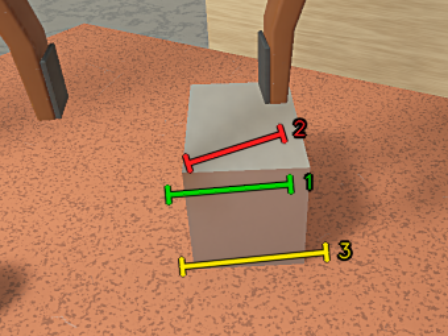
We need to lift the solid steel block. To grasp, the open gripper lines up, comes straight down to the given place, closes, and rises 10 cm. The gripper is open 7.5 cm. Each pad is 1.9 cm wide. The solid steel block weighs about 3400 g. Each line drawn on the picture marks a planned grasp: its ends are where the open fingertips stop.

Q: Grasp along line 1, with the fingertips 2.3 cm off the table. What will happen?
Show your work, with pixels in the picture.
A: Open fingertips: [168, 194] and [290, 184]
Way in: a finger hits the solid steel block at [292, 116].
Answer: A finger hits the solid steel block on the way in.
